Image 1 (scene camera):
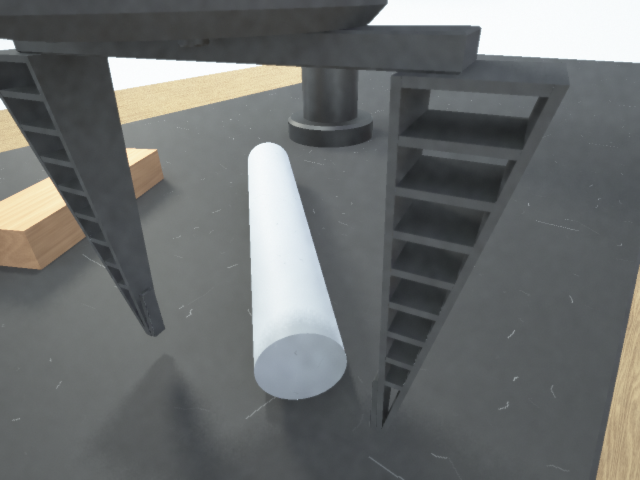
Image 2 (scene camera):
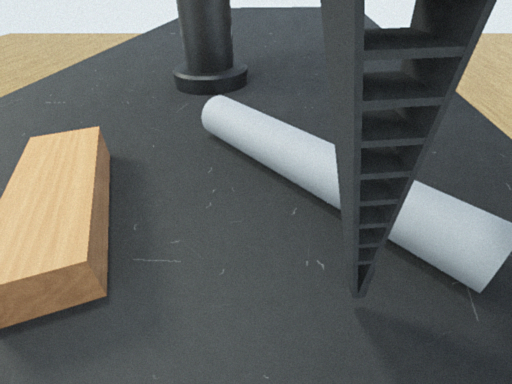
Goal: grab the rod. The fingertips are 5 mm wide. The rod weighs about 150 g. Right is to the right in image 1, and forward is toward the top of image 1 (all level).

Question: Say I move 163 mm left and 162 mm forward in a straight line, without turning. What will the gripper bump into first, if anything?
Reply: The rod
